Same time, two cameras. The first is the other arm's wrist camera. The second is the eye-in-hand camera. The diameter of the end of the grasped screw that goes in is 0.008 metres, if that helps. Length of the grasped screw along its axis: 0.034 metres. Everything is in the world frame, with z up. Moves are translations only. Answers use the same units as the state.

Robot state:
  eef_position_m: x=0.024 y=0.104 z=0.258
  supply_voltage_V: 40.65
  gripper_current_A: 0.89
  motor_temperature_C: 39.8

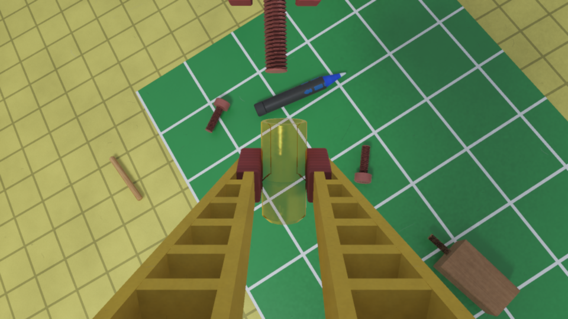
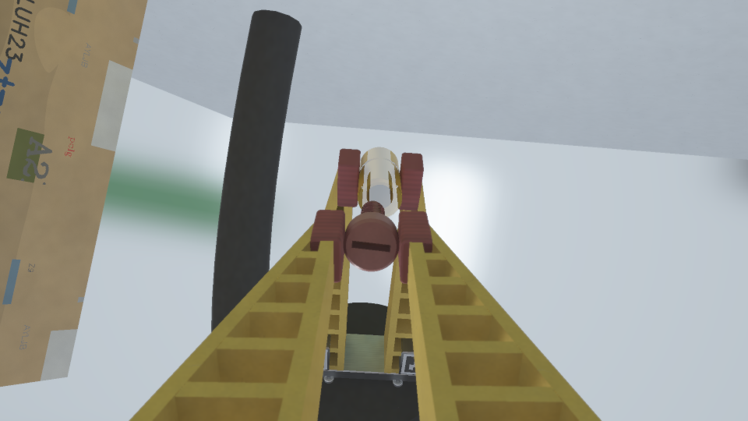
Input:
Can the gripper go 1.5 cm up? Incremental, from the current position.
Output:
x=0.000 y=0.000 z=0.015
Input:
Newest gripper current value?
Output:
0.89 A
